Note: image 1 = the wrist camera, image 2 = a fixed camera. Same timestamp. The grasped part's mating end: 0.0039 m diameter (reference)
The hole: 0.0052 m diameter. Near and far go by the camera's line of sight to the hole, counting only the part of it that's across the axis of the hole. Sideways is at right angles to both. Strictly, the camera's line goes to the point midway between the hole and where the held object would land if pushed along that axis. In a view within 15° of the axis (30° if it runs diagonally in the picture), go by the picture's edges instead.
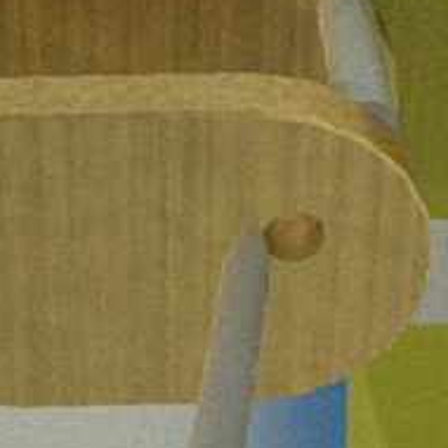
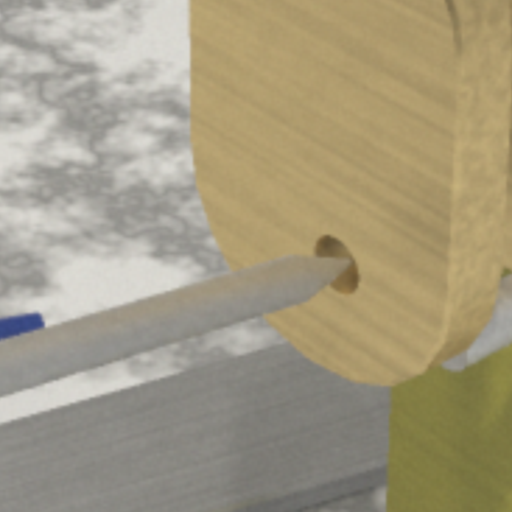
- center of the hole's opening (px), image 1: [294, 237]
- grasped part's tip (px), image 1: [254, 219]
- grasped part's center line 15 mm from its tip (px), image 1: [234, 341]
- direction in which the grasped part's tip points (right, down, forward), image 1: [0.14, -0.59, 0.80]
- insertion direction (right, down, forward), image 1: [-0.03, -0.60, 0.80]
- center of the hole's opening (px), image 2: [336, 264]
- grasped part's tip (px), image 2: [348, 262]
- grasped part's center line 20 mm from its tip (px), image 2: [161, 319]
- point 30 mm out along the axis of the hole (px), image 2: [51, 403]
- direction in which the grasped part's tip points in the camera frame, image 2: [0.84, -0.12, 0.54]
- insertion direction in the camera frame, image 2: [0.84, -0.27, 0.47]
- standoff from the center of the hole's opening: 2.7 mm
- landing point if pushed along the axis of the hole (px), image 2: [372, 251]
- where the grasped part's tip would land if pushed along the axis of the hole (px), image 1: [252, 199]
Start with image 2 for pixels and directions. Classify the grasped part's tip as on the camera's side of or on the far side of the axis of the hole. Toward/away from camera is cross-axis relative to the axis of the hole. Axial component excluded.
camera's side
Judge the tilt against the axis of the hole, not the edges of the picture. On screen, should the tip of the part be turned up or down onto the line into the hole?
up
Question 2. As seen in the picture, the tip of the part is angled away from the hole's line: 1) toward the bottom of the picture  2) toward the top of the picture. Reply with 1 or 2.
1
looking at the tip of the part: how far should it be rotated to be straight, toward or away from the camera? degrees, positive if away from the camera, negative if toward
-7°
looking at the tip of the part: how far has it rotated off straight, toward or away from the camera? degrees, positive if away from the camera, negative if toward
+7°
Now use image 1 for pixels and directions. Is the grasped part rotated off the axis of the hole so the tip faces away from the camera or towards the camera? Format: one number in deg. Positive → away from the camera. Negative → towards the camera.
2
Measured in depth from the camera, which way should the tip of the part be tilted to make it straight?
Toward the camera
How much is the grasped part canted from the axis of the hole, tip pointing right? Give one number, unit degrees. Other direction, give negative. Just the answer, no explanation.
9
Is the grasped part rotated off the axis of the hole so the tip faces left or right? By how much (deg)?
9° right
